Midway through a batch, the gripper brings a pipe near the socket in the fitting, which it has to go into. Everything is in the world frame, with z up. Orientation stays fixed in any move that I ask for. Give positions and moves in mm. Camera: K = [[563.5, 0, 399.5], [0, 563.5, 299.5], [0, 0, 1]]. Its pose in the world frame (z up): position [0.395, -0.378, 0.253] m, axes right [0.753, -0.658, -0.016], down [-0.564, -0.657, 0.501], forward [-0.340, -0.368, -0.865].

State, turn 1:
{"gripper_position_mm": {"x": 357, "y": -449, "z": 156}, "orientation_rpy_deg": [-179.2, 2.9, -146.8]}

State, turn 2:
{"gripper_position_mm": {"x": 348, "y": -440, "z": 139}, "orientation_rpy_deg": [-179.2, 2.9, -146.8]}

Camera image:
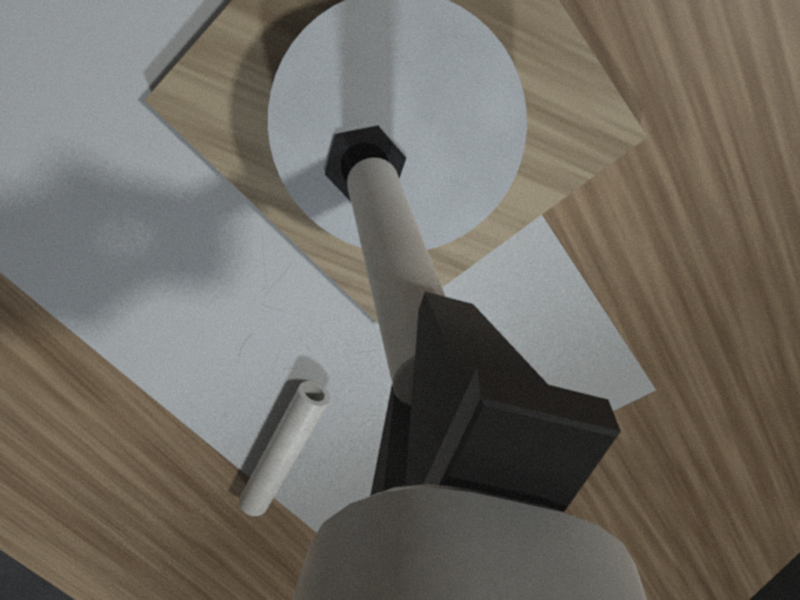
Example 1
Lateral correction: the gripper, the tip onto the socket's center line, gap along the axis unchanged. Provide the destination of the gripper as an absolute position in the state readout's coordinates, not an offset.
{"x": 346, "y": -436, "z": 139}

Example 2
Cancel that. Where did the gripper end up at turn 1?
{"x": 357, "y": -449, "z": 156}

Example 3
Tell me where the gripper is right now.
{"x": 348, "y": -440, "z": 139}
